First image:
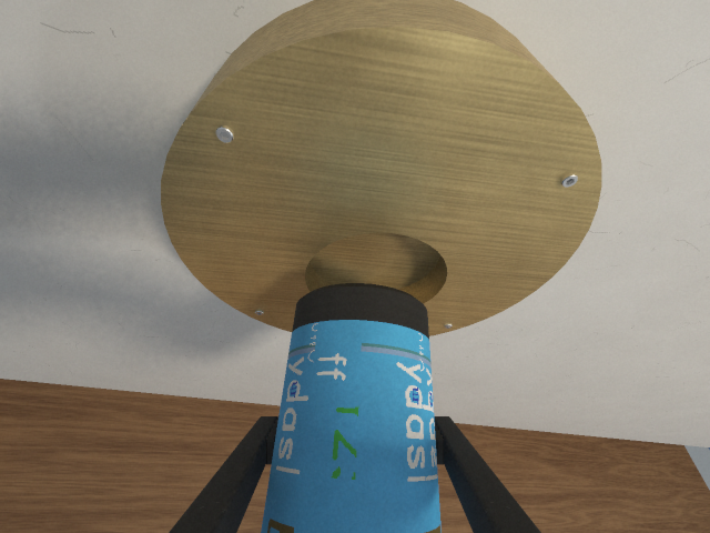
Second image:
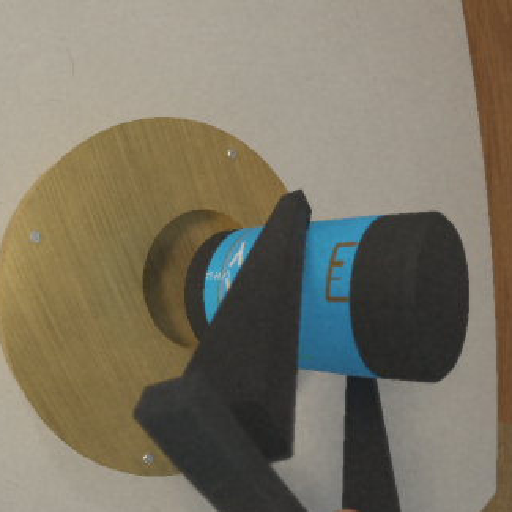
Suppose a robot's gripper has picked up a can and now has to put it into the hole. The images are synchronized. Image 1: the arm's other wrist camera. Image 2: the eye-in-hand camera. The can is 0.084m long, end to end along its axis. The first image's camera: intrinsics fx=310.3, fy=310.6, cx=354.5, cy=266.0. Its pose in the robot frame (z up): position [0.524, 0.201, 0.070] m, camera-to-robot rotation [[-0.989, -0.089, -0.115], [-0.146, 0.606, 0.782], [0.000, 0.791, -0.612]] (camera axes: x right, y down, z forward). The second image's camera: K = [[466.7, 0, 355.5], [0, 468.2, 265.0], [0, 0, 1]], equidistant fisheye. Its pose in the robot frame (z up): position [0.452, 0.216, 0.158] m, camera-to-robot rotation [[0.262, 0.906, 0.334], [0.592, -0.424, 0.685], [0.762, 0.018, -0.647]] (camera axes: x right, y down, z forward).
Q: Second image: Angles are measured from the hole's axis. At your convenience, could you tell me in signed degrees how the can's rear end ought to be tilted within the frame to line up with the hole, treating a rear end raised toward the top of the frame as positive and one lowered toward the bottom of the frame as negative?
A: -3°
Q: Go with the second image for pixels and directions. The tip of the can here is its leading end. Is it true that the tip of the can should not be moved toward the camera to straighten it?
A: Yes
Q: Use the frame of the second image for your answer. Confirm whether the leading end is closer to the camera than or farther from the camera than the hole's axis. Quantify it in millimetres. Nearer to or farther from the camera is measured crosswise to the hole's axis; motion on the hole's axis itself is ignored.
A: 3.8 mm farther
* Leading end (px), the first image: [361, 308]
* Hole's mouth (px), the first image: [375, 281]
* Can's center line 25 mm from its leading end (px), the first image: [358, 379]
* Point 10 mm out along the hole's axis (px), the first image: [376, 303]
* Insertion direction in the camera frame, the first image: [0.00, -0.79, 0.61]
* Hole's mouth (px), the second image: [206, 280]
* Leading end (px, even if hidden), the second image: [230, 294]
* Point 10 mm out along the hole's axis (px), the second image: [220, 281]
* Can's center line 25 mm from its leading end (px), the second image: [280, 295]
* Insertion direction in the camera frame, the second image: [-0.76, -0.02, 0.65]
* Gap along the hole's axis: 12.2 mm
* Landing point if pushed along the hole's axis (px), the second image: [213, 292]
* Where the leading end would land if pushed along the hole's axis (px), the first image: [361, 281]
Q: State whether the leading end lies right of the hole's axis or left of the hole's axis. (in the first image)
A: Left
